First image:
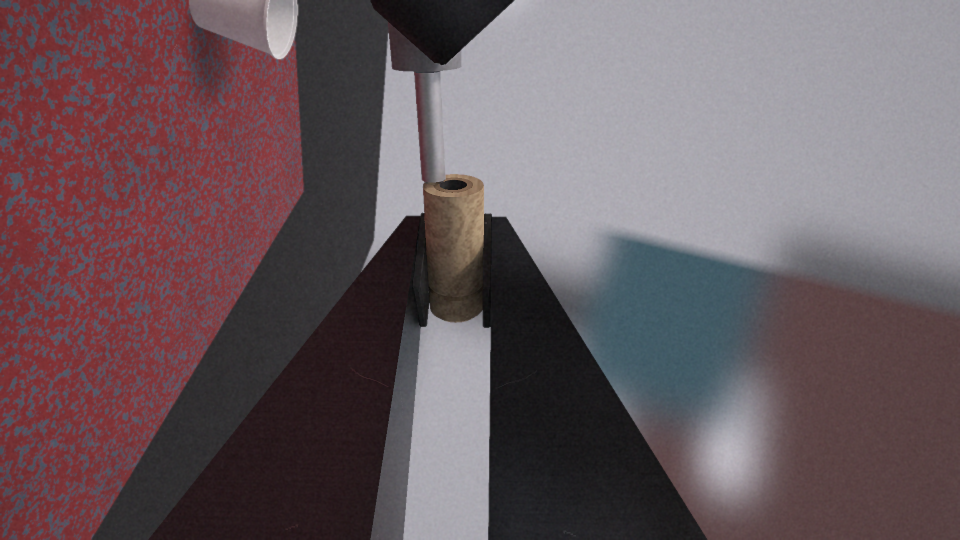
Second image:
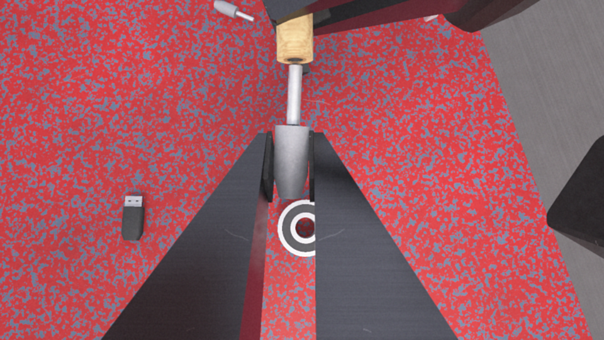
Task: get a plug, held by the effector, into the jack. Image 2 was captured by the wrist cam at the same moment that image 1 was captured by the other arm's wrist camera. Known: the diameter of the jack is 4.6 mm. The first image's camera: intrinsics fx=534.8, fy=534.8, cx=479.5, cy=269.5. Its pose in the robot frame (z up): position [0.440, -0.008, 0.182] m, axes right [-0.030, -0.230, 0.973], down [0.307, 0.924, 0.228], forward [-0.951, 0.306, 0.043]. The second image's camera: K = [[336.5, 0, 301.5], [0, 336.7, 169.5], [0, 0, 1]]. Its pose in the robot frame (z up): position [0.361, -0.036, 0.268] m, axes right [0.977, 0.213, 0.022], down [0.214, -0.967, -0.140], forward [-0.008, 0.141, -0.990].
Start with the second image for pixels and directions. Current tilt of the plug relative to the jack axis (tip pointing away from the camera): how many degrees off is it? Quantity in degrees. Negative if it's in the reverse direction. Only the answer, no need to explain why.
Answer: -1

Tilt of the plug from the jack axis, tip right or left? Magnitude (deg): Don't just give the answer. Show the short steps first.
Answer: Tip at (295, 64)
30 mm back along its center line: (290, 166)
If it were straight, that would be at (297, 166)
The difference has a component of 6.0 px left
At about 3.33 px/mm, that's 6.0 / 3.33 = 1.8 mm
Its back end leans asin(1.8 / 30) = 3° that way, so its tip points right
So: right, 3°

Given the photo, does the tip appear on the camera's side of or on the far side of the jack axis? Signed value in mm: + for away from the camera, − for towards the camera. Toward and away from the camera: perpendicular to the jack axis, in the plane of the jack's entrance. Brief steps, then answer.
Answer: The second image: tip at (295, 64), jack at (295, 59)
The first image: tip at (433, 182), jack at (453, 185)
Let g be the gap along the axis, d the offset away from the second image's camera, and s the offset to the right in the second image
s ≈ 0.2 mm
In the second image it looks 1.2 mm out along the axis: 0.97 g + 0.23 d = 1.2
In the first image it looks -3.2 mm across the axis (right is positive): -0.99 d - 0.13 s = -3.2
Solving: g = 0.5 mm, d = 3.2 mm
So: 3.2
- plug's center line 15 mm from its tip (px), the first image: (428, 88)
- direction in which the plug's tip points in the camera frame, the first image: [0.02, 0.89, 0.46]
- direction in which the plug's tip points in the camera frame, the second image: [0.05, -0.99, -0.10]
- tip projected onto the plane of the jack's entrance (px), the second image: (295, 62)
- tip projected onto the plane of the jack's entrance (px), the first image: (434, 185)
